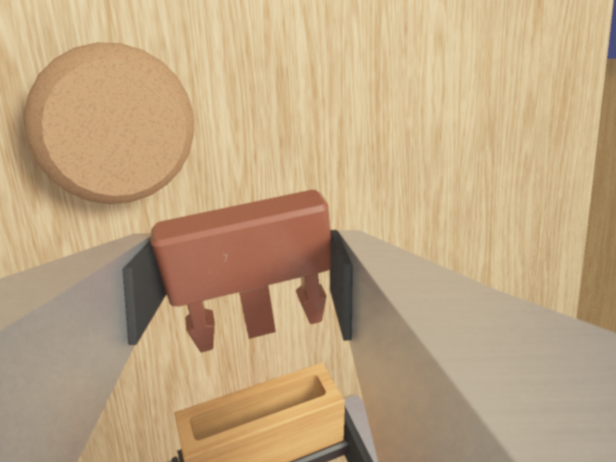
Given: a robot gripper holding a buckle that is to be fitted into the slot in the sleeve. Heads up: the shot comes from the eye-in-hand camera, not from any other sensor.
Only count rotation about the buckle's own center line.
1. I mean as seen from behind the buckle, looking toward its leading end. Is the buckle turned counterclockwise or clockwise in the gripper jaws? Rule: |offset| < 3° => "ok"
Counterclockwise

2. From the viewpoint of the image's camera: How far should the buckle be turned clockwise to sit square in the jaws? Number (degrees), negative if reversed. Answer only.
13

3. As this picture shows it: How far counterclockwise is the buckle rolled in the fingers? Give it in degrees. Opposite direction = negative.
13

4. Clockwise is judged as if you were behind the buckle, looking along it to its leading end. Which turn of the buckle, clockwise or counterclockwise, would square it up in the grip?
Clockwise

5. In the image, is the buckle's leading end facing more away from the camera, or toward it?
Away
